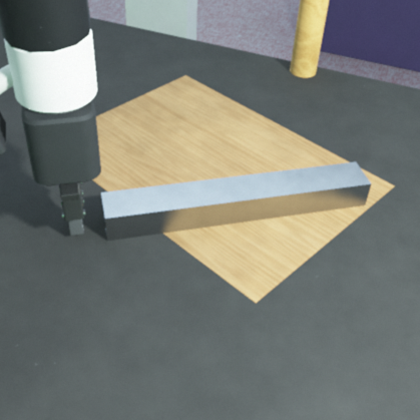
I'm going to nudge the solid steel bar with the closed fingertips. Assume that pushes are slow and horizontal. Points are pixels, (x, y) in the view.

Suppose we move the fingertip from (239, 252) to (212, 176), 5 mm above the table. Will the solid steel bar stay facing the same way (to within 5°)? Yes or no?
No
